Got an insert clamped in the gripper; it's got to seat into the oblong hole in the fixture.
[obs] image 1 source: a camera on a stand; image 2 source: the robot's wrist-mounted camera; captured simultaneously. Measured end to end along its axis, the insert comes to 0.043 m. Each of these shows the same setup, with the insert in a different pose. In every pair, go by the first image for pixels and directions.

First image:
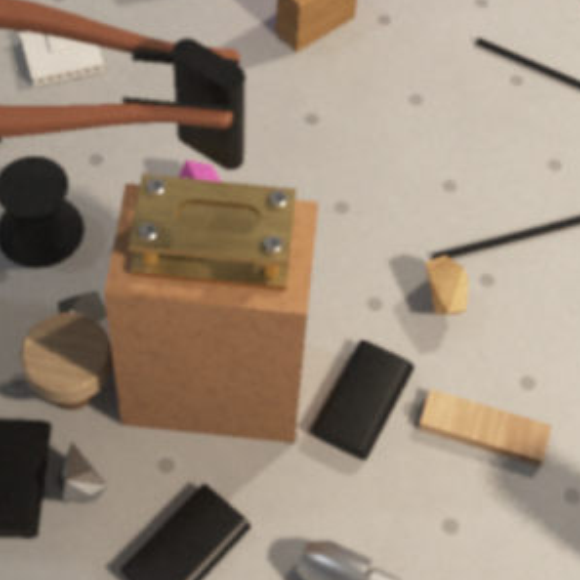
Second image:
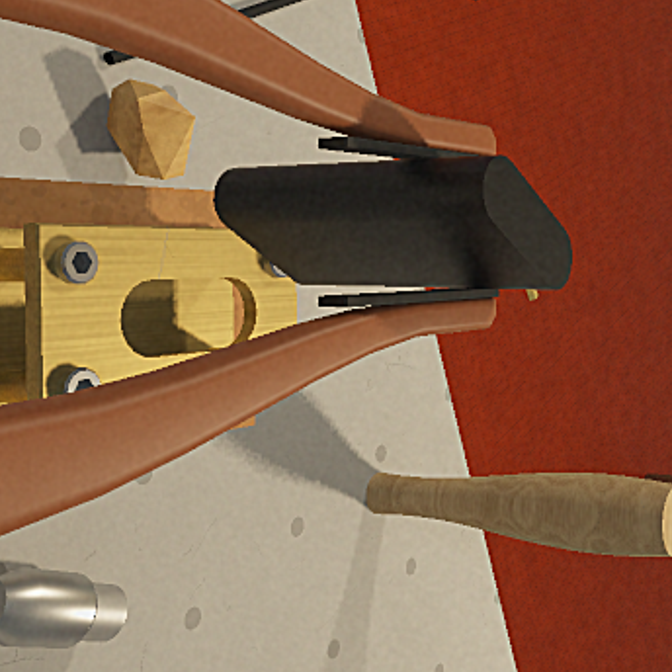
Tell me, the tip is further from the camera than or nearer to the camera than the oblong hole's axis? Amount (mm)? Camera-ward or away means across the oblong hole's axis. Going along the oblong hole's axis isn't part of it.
Further, 13.2 mm
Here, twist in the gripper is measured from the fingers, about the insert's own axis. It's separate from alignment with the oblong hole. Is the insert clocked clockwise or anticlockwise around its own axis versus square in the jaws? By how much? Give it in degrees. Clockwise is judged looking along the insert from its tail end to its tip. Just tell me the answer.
Clockwise, 30°
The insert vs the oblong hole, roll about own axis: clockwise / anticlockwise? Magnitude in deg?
Clockwise, 30°
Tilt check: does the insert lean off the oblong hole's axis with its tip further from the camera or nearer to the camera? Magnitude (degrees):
Further, 2°
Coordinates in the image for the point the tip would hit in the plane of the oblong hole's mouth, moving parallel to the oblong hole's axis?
(210, 182)
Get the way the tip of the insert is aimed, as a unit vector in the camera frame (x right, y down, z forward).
[-0.03, 0.54, 0.84]
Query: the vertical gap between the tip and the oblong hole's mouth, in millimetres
20.4 mm

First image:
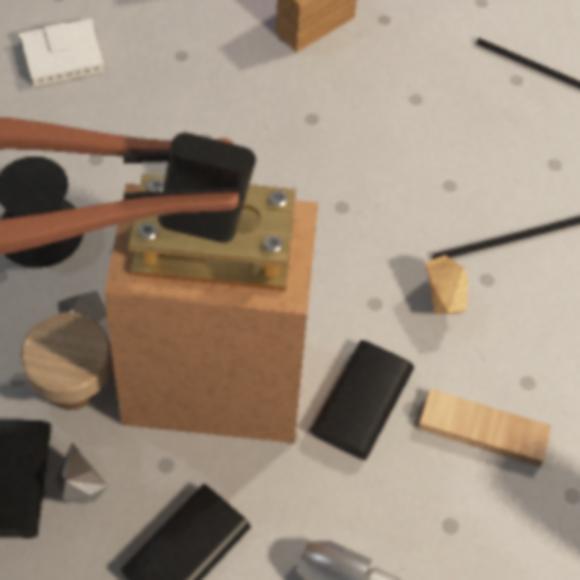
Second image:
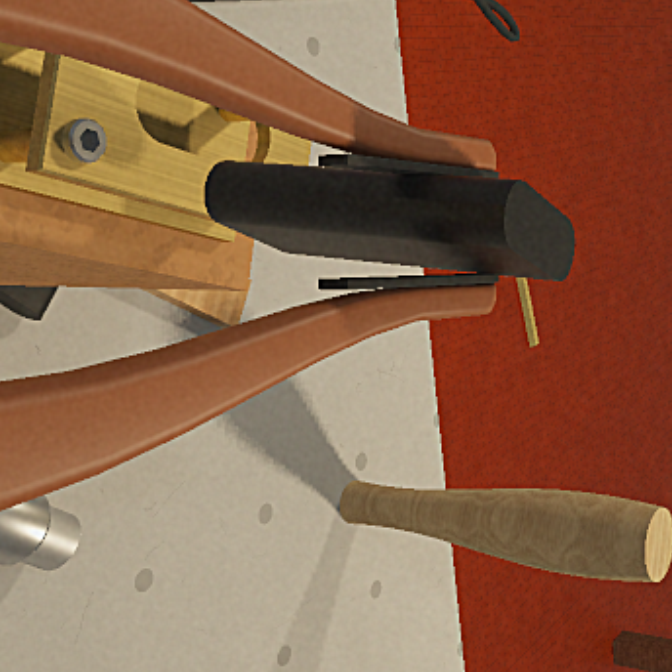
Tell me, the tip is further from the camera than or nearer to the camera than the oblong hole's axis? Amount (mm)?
Nearer, 14.6 mm
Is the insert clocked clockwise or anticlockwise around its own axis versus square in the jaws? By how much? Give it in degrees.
Clockwise, 14°
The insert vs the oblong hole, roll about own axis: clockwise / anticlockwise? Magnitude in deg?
Clockwise, 5°
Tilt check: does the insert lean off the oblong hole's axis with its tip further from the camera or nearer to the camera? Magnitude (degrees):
Further, 5°
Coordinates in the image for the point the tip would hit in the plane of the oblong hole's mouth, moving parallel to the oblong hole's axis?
(197, 255)
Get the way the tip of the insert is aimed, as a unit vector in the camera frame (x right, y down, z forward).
[-0.16, 0.50, 0.85]
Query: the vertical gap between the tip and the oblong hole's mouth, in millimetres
17.8 mm

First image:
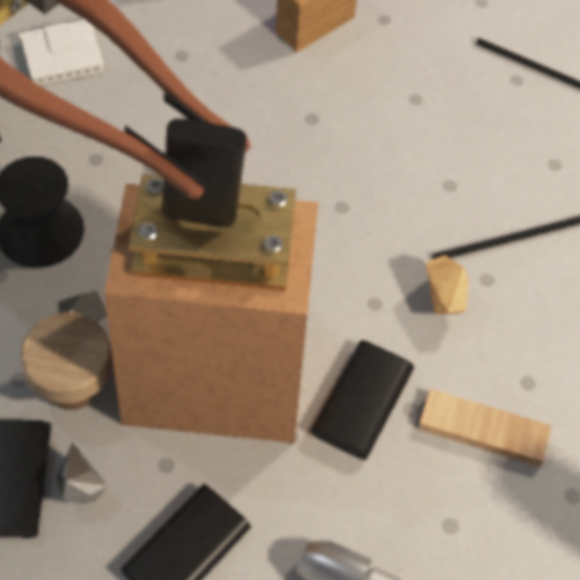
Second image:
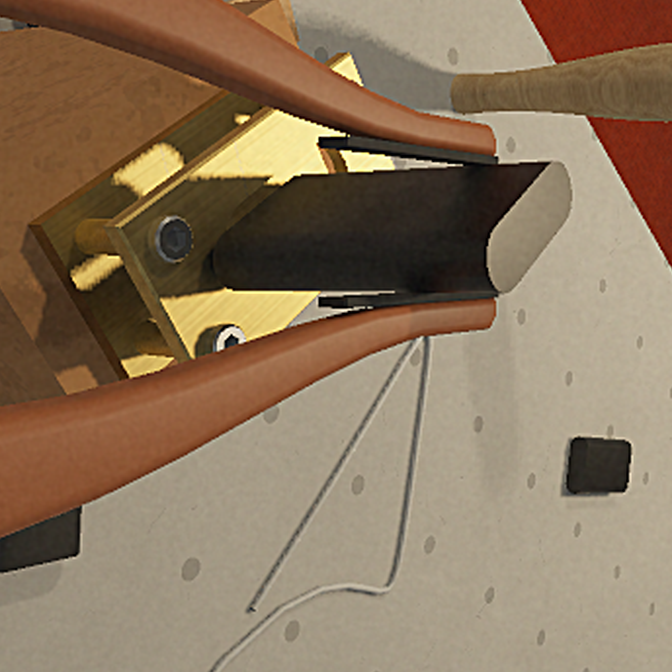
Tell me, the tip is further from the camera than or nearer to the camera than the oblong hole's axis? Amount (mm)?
Further, 1.0 mm
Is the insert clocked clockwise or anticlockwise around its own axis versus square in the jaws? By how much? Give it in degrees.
Anticlockwise, 31°
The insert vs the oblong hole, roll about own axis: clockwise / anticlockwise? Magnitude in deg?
Clockwise, 2°
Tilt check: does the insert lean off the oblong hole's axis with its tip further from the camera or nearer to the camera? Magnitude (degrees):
Further, 1°
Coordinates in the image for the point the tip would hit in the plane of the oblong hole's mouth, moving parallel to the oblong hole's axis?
(198, 214)
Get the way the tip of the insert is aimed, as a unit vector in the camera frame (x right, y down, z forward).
[-0.10, 0.56, 0.82]
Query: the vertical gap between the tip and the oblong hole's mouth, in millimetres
1.0 mm

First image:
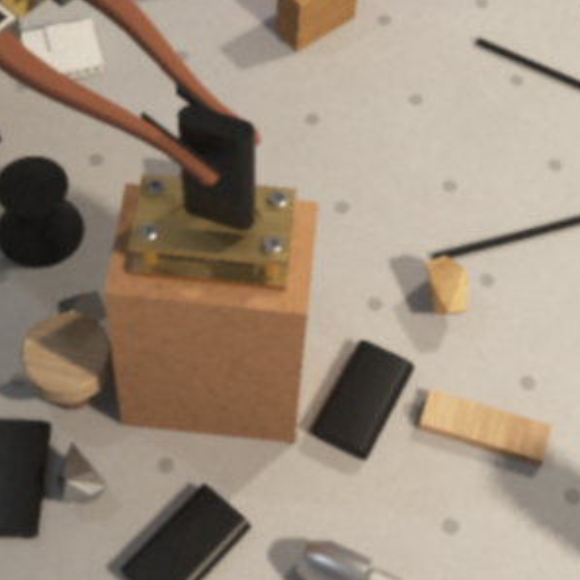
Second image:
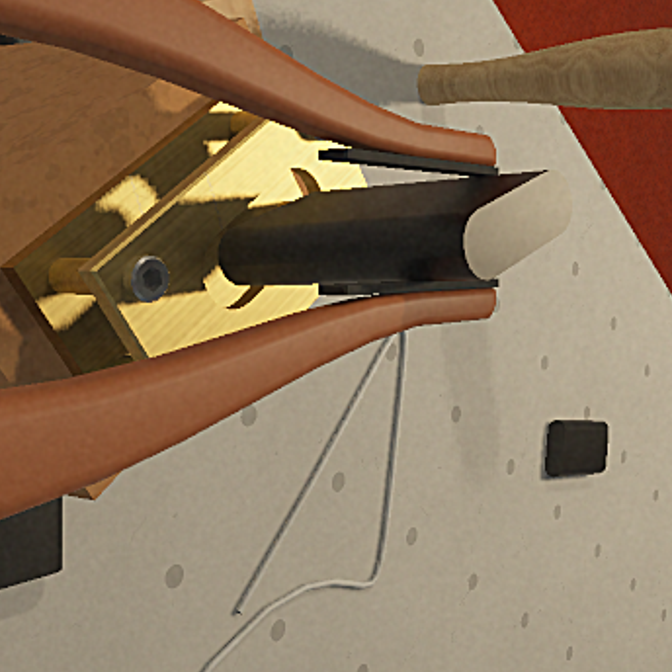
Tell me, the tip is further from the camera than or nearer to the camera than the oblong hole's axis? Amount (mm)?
Nearer, 0.3 mm
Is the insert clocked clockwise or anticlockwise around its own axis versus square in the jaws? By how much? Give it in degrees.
Anticlockwise, 20°
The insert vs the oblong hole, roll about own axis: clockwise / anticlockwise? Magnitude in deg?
Clockwise, 16°
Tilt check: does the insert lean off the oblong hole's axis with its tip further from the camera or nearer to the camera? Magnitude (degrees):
Nearer, 5°
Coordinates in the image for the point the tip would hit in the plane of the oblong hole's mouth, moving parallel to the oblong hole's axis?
(219, 217)
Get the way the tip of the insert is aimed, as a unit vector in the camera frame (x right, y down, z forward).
[-0.01, 0.64, 0.77]
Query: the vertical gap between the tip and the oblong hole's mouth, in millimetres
2.6 mm
